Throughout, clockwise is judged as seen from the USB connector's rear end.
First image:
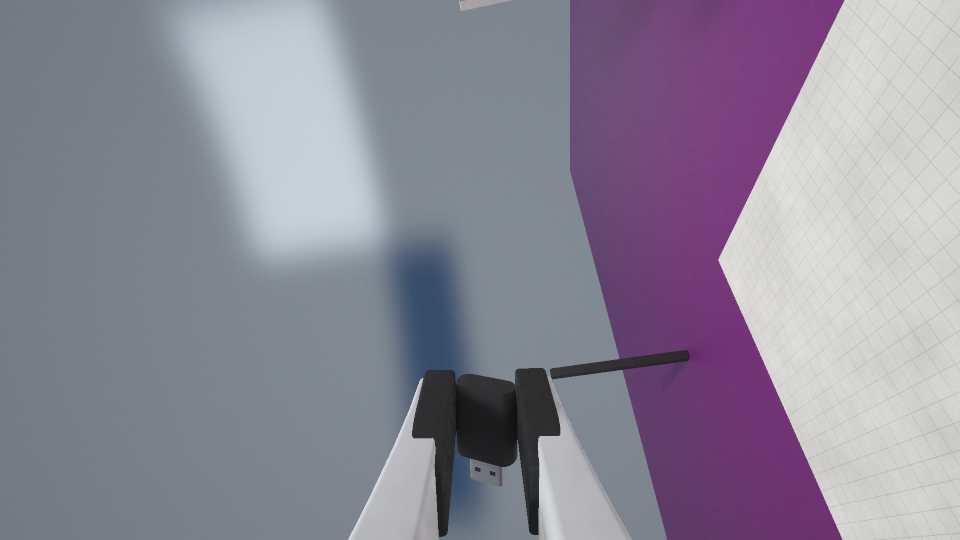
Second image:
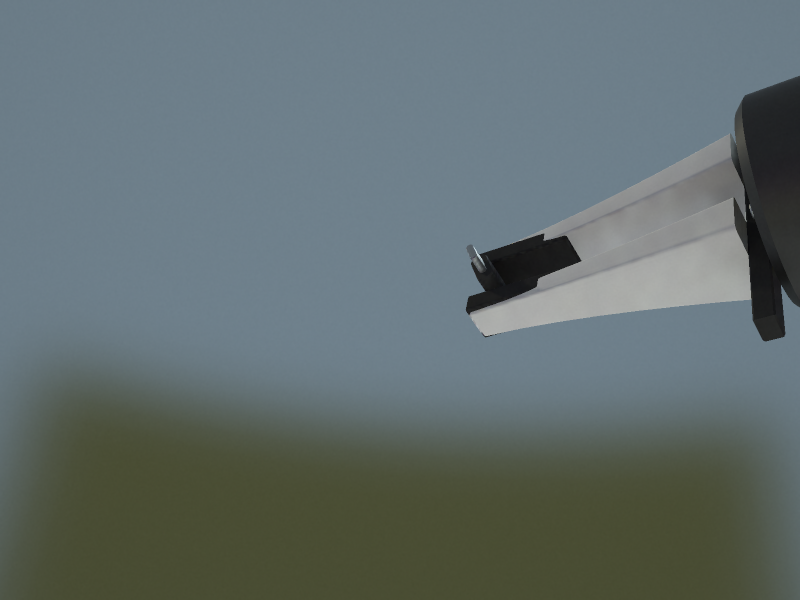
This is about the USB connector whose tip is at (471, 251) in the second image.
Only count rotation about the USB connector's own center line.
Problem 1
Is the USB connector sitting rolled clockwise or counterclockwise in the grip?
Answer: clockwise
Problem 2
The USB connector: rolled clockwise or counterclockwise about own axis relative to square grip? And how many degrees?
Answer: clockwise, 23°
